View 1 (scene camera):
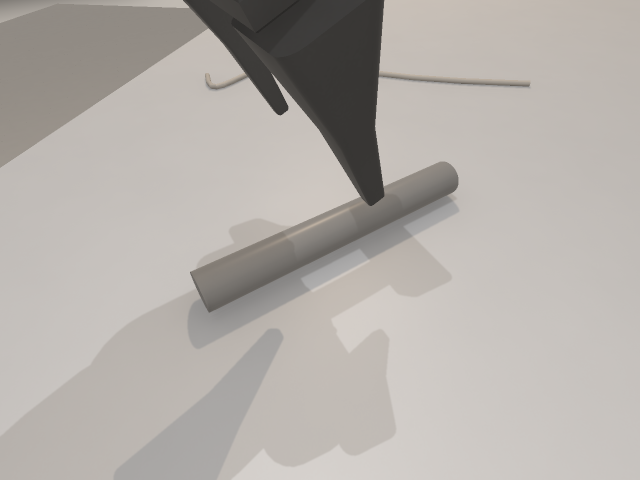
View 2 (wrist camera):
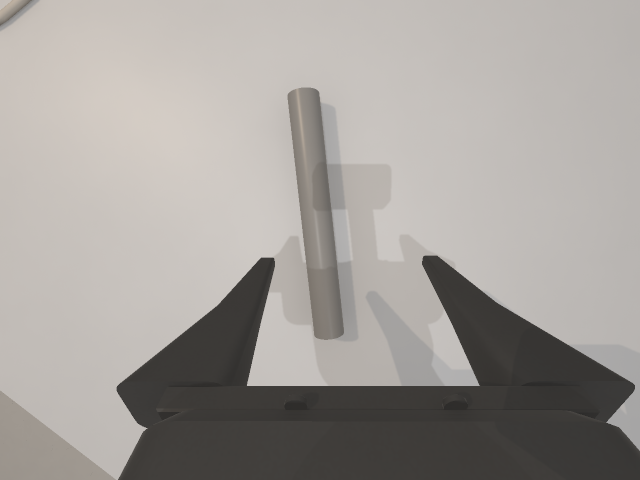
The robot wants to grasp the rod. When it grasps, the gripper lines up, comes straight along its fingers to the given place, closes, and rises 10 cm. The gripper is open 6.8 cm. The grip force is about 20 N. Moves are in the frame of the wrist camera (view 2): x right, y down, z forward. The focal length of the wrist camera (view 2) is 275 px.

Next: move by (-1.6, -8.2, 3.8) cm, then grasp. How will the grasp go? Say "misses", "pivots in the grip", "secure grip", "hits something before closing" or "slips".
misses
